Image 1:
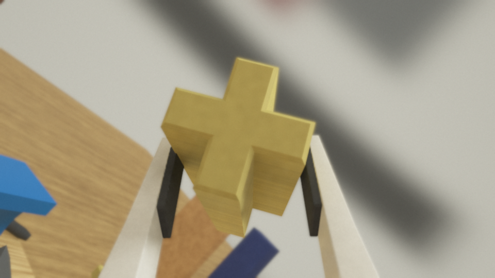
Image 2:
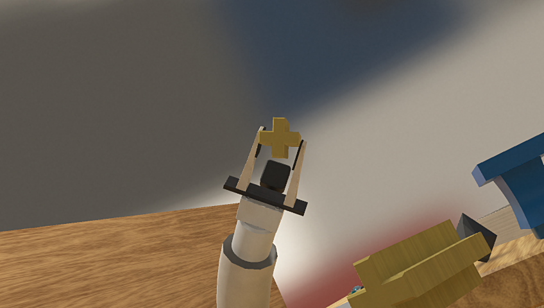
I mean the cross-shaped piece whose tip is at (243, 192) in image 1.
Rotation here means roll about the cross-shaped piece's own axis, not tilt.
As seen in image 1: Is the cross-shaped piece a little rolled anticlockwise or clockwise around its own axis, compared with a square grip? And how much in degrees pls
clockwise, 16.5 degrees
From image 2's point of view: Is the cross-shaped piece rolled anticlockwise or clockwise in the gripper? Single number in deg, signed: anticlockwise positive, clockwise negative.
+16.5
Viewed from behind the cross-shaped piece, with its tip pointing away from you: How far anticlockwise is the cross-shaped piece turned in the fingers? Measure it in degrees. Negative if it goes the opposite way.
-16.5
